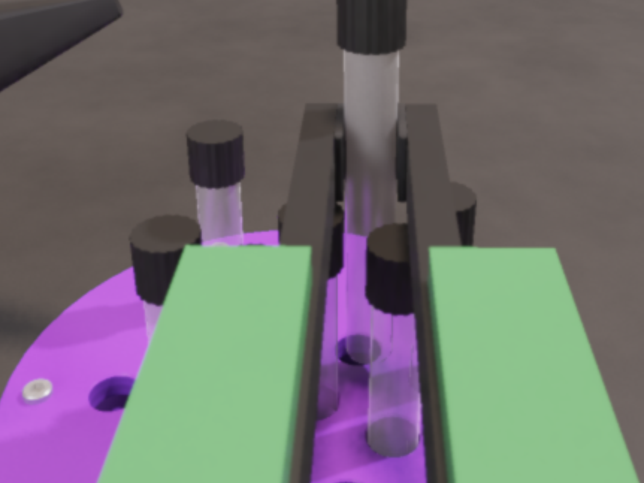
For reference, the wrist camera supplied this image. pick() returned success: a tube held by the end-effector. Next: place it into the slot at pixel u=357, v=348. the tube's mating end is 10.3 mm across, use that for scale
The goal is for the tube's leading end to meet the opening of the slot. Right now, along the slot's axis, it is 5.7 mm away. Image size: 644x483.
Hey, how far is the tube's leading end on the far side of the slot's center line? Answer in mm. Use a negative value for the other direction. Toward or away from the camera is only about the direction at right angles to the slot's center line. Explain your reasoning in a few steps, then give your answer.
Bottom at x=369, y=350, slot at x=357, y=348
Gap along the axis ≈ 5.7 mm
Pushed straight in, it lands at x=368, y=370
Its miss has a component of 22.0 px to the near side
Scale that way ≈ 2.99 px/mm
Offset = 22.0 / 2.99 = 7.4 mm
So: -7.4
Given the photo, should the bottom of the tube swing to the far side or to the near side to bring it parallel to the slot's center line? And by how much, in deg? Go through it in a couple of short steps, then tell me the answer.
Bottom at x=369, y=350
50 mm back along its center line: x=370, y=148
If it were straight, that would be at x=374, y=148
The difference has a component of 0.2 px to the far side
At about 2.29 px/mm, that's 0.2 / 2.29 = 0.1 mm
Its tail end leans asin(0.1 / 50) = 0° that way
So: 0 degrees
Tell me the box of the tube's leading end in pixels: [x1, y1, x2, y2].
[348, 336, 390, 364]
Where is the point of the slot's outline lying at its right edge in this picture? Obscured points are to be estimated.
x=380, y=348
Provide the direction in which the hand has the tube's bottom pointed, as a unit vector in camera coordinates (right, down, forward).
[0.00, 0.91, 0.41]
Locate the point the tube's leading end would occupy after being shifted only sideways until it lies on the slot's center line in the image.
x=357, y=328
